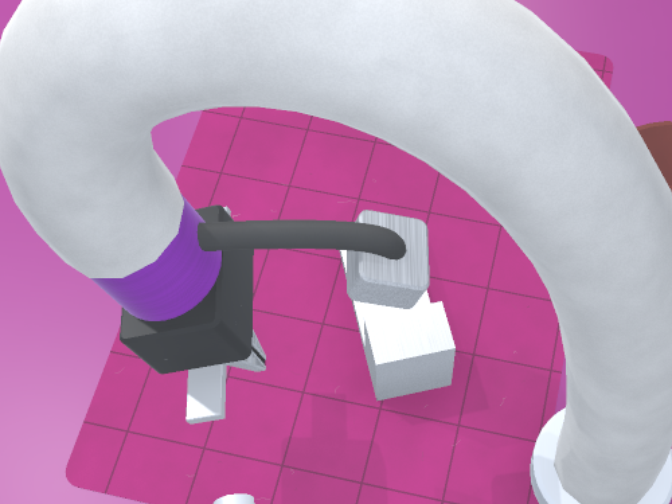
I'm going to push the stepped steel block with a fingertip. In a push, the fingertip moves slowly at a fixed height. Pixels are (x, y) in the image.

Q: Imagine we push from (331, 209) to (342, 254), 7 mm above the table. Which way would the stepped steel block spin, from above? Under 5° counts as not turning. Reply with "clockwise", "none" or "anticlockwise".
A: none
